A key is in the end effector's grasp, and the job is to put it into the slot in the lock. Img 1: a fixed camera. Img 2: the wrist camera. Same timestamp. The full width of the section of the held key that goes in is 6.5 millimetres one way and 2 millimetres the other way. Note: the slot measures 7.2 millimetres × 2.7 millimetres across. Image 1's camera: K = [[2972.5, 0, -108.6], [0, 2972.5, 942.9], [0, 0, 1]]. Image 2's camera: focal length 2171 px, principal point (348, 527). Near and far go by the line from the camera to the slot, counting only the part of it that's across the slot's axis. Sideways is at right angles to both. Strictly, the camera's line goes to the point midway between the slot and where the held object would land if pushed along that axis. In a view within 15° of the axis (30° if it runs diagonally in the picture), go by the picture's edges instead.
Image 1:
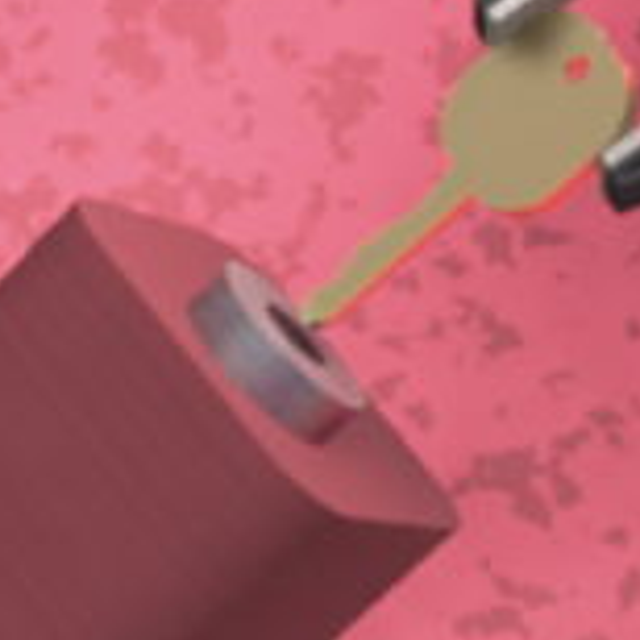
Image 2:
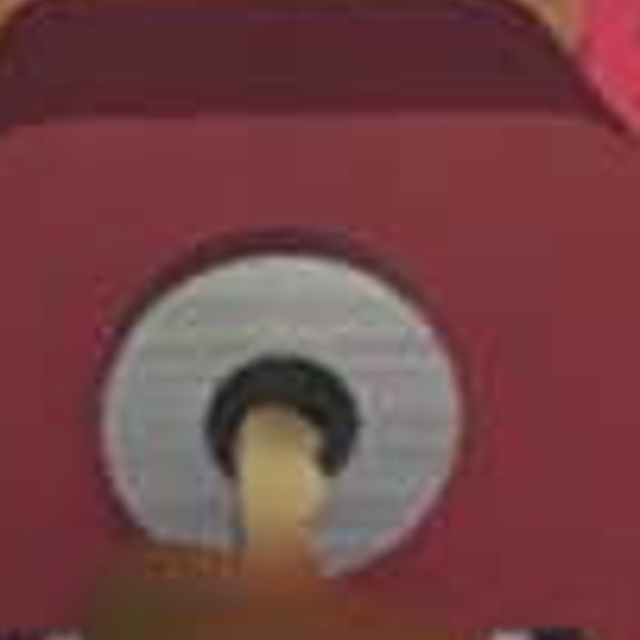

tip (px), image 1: (305, 321)
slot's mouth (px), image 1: (296, 335)
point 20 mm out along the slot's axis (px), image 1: (398, 234)
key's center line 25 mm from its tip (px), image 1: (440, 201)
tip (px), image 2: (283, 420)
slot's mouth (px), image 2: (282, 426)
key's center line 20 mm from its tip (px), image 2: (284, 525)
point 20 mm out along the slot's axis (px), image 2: (297, 532)
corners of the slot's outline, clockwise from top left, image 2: (236, 411), (327, 409), (327, 440), (237, 442)
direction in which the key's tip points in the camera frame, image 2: [-0.03, -0.42, 0.91]
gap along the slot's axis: 3 mm
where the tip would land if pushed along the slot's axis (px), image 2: (281, 408)
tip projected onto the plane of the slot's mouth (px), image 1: (292, 334)
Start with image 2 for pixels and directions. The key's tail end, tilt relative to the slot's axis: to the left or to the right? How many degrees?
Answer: 3° left
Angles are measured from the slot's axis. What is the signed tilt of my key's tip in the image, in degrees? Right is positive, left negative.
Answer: 3°
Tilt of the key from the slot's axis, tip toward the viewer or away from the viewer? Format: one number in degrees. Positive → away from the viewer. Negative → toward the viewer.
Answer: +1
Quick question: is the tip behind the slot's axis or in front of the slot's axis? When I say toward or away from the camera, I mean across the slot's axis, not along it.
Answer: in front
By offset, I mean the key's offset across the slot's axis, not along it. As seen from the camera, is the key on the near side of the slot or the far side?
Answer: near
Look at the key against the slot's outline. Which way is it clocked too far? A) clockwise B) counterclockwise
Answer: A
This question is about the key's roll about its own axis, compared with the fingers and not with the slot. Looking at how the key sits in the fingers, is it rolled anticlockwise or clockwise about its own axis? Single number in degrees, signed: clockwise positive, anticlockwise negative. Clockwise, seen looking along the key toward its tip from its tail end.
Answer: +19
